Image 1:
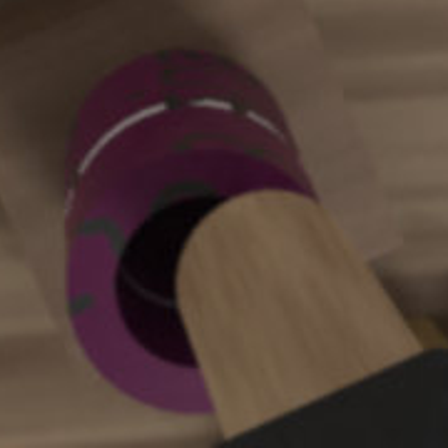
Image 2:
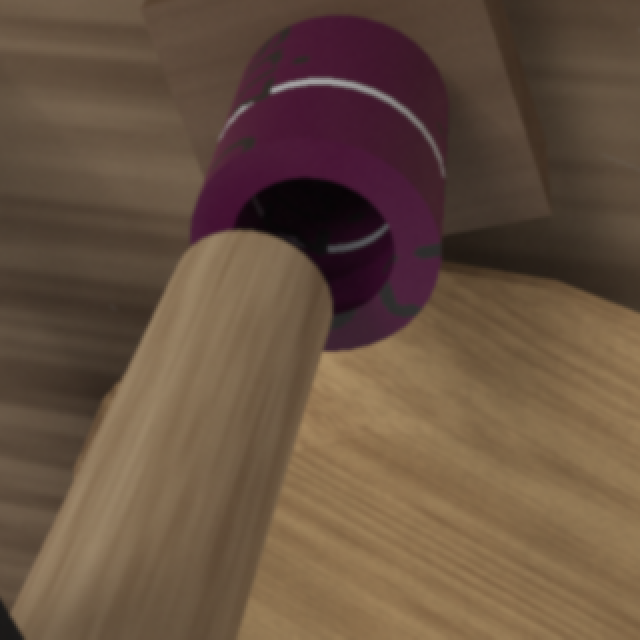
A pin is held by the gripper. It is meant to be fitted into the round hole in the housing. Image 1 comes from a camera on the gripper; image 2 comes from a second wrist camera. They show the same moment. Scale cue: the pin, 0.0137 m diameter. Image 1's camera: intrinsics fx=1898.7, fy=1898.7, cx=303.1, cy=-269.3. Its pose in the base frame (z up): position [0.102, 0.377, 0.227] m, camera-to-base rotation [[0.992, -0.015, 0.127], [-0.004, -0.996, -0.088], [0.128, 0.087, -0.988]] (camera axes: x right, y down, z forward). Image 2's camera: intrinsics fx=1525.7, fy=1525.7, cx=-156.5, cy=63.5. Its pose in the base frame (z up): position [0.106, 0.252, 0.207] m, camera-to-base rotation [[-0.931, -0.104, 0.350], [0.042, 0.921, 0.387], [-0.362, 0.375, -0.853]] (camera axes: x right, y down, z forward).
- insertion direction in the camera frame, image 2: [0.36, -0.37, 0.85]
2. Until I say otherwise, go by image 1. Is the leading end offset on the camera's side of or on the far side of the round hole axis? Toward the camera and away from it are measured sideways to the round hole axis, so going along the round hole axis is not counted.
camera's side
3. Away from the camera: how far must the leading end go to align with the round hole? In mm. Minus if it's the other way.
+1.4
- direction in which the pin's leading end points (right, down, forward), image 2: [0.42, -0.39, 0.82]
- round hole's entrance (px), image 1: (203, 282)
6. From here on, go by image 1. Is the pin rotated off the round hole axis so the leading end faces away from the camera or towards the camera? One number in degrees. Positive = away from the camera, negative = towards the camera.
+1
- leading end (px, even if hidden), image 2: (255, 288)
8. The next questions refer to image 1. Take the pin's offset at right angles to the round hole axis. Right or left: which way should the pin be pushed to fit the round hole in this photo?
It should be pushed to the left.
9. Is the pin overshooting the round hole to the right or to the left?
right
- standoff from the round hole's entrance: 4.4 mm
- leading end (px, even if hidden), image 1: (262, 270)
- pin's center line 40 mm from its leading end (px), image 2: (137, 594)
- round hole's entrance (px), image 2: (311, 247)
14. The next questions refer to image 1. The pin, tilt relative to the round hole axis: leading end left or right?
left
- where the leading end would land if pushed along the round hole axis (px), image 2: (261, 264)
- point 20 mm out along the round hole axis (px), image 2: (285, 370)
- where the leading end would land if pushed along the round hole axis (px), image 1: (256, 250)
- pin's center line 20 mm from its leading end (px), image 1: (313, 373)
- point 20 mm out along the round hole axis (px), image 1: (226, 392)
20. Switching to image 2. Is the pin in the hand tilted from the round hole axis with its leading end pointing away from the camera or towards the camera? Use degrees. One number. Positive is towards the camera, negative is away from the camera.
+2
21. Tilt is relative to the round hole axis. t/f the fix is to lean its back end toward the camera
true
